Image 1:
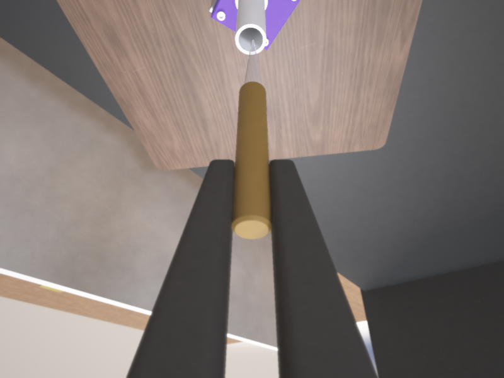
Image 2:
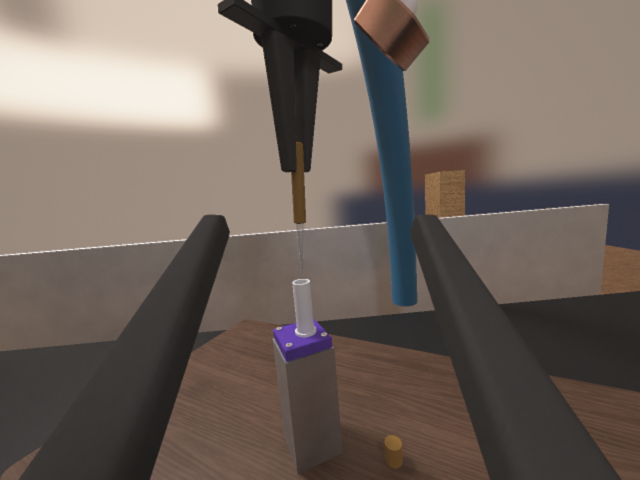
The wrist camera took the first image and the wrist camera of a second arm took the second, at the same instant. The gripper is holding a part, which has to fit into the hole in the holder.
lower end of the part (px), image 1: (252, 41)
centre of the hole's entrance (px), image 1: (250, 39)
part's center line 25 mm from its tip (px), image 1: (252, 64)
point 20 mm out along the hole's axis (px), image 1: (250, 59)
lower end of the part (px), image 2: (302, 273)
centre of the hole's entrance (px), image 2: (301, 281)
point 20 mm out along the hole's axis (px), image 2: (299, 261)
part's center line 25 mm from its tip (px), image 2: (301, 248)
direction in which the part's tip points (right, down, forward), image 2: [0.03, 0.98, 0.20]
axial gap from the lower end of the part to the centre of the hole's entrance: 8.8 mm
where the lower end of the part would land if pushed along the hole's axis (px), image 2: (303, 282)
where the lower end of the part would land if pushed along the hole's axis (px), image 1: (253, 33)

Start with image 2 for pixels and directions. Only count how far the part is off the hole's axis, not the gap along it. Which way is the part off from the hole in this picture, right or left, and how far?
Right, 2.0 mm

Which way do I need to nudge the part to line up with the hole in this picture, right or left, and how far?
Left, 2.0 mm

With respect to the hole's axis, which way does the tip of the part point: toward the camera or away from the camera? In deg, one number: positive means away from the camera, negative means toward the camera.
2

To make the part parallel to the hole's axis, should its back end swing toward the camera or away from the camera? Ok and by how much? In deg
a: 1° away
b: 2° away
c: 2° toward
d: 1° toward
b

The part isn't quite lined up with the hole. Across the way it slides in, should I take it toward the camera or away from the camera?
away

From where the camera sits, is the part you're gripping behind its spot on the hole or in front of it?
In front

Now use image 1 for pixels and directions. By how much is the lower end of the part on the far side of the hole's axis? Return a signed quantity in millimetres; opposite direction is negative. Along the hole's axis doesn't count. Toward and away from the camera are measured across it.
-3.8

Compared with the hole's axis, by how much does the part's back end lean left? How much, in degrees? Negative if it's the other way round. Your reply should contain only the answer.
0

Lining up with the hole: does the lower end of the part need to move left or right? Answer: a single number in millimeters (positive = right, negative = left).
-1.2

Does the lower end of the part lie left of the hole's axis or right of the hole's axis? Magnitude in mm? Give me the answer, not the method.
right, 1.2 mm
